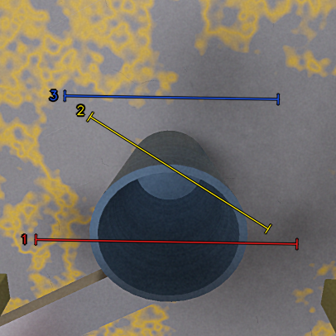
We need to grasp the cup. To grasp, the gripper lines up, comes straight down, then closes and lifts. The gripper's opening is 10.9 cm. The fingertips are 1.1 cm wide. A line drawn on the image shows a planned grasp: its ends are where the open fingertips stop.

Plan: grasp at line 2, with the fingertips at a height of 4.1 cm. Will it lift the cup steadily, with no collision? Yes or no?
Yes
